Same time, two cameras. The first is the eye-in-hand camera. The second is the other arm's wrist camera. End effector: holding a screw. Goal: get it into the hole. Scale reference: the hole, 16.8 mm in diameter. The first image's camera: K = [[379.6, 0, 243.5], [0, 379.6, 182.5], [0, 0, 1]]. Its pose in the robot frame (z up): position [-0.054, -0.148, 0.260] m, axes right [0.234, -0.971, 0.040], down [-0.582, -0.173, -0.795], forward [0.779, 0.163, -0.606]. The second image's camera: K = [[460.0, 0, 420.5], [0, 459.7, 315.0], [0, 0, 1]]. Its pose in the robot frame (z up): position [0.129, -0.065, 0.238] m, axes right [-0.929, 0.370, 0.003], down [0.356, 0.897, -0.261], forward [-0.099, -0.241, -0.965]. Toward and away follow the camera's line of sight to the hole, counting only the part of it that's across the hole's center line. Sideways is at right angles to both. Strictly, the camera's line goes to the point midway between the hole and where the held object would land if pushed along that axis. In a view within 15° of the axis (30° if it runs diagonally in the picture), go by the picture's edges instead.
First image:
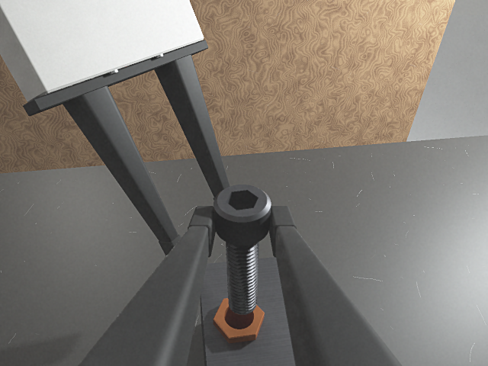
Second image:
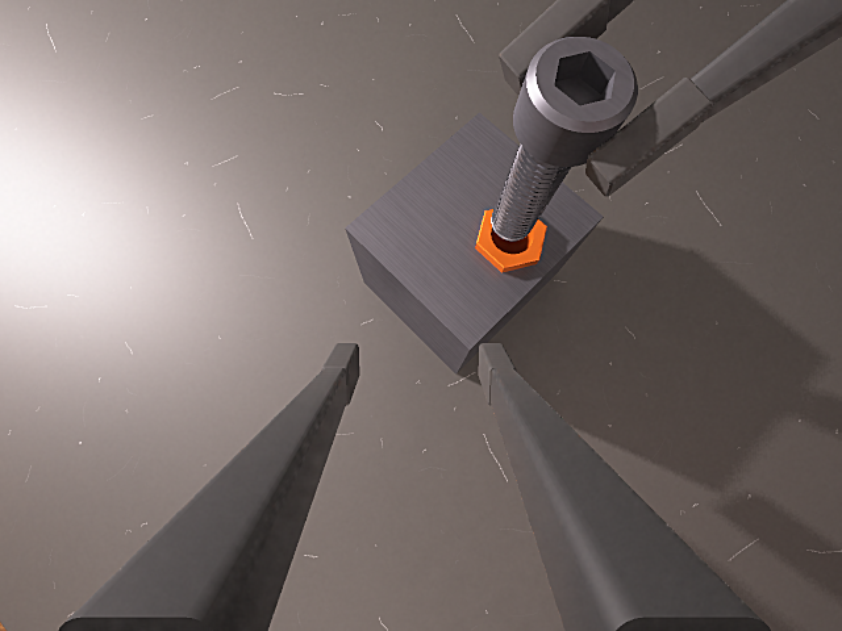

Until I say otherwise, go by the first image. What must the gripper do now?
Swing the screw's back end 2 degrees to the right, pivoting on its tip. Shift the screw 1.5 mm to the left and 1.5 mm nearer to the camera. Then slide it straight in.
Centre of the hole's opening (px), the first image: (239, 315)
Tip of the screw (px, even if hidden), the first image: (242, 303)
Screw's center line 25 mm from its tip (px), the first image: (242, 273)
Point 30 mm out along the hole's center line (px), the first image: (240, 281)
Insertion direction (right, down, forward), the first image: [-0.04, 0.79, 0.61]
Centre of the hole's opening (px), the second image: (512, 234)
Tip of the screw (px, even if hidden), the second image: (511, 222)
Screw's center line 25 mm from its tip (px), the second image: (528, 188)
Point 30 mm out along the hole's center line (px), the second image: (529, 195)
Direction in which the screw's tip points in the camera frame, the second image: [-0.03, 0.23, 0.97]
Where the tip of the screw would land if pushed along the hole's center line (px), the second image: (506, 233)
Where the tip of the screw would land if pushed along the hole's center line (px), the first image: (241, 313)
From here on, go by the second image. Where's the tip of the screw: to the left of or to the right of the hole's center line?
Left
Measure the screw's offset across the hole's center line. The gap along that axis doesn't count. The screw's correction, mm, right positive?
2.1 mm
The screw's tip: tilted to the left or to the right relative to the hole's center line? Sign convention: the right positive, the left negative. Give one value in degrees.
-2
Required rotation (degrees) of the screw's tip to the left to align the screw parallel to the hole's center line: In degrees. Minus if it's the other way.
-2
